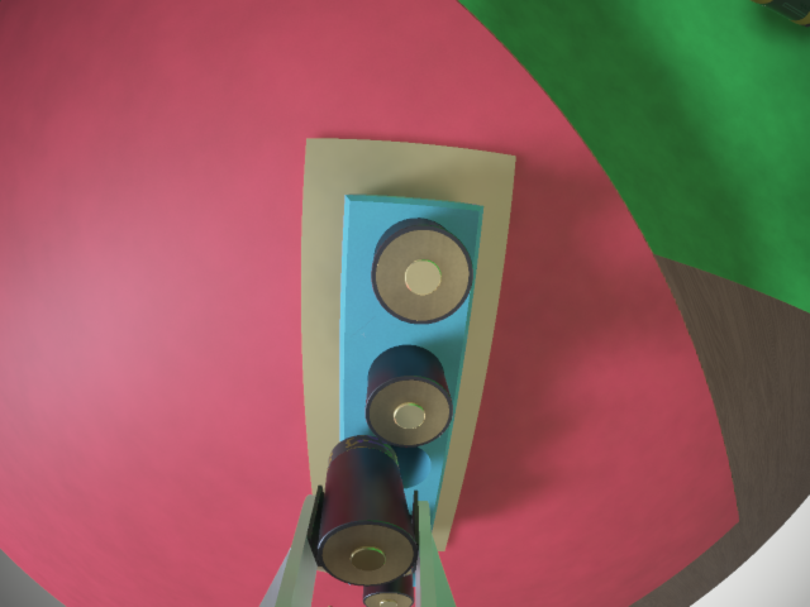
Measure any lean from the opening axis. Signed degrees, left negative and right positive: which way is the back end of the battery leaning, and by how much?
+4°

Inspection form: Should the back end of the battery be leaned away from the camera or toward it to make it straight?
The back end should be leaned 12° away from the camera.

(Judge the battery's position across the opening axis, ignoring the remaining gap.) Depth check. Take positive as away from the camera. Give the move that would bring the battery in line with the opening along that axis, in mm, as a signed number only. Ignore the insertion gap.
+7

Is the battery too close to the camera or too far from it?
Too close

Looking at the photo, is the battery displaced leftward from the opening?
Yes
